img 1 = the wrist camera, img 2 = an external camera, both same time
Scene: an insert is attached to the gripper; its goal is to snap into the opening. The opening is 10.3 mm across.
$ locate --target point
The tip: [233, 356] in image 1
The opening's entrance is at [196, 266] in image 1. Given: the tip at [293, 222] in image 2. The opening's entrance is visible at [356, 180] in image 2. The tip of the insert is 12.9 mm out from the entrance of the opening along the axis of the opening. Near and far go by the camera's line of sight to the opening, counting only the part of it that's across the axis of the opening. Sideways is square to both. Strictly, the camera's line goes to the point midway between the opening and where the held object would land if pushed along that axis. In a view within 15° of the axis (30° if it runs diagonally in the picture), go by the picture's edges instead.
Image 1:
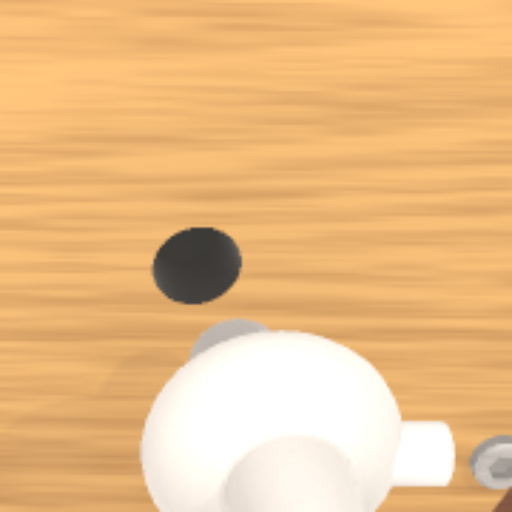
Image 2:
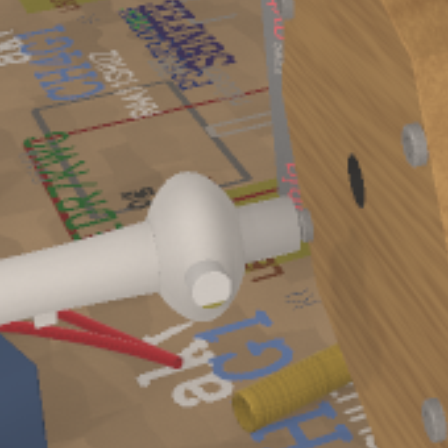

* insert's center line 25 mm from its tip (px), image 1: [287, 488]
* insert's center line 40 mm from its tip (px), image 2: [66, 276]
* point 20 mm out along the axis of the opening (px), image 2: [249, 205]
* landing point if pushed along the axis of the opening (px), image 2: [361, 206]
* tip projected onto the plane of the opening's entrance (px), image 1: [210, 298]

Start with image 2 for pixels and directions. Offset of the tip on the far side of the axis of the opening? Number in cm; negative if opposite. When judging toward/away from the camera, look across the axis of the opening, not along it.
0.00

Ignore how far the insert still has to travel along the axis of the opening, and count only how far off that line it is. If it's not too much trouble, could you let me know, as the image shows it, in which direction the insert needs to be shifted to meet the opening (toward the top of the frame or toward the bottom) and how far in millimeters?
Toward the top of the frame, 4.8 mm
